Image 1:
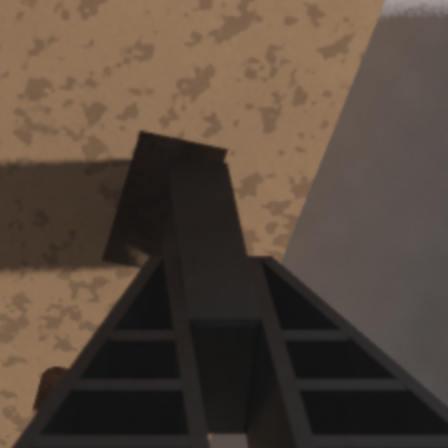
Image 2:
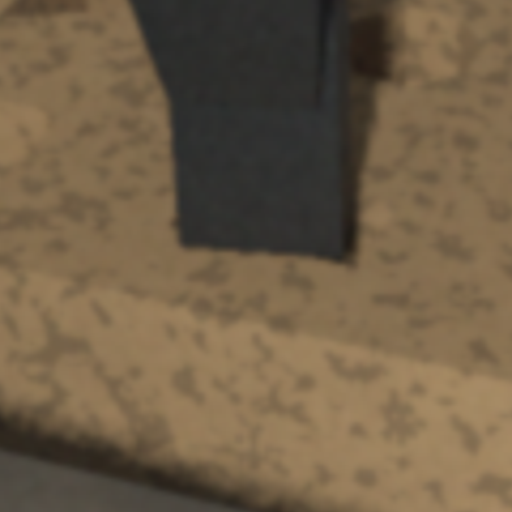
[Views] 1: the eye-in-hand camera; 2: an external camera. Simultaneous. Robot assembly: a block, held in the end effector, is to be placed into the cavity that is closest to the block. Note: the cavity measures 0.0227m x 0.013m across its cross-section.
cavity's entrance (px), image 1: (163, 206)
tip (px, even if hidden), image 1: (193, 214)
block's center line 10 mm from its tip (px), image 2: (263, 160)
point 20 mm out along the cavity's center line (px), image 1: (169, 283)
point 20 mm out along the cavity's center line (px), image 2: (279, 63)

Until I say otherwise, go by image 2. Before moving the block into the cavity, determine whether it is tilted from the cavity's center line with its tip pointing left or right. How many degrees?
1° right

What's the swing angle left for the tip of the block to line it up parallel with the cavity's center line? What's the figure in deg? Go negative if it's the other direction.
1

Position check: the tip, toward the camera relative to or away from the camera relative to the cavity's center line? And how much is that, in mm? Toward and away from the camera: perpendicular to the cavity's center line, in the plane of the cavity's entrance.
4.2 mm toward

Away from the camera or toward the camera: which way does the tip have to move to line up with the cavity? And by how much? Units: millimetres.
4.2 mm away
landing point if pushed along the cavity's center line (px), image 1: (192, 213)

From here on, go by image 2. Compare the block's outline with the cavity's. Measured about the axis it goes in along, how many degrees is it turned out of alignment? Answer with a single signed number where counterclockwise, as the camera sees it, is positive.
+13 degrees

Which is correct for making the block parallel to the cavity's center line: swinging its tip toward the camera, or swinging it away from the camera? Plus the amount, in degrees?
1° toward

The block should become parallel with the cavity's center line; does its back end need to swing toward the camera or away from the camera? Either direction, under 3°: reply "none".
none
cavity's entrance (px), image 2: (283, 216)
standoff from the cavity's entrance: 0.3 mm

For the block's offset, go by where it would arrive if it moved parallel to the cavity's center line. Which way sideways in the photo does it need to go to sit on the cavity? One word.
right

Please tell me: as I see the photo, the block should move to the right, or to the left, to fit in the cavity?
To the right
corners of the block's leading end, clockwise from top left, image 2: (198, 211), (347, 221), (337, 259), (185, 248)
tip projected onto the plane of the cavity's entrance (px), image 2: (267, 237)
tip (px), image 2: (267, 235)
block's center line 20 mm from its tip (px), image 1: (205, 292)
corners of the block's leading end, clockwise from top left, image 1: (171, 163), (222, 163), (213, 262), (165, 262)
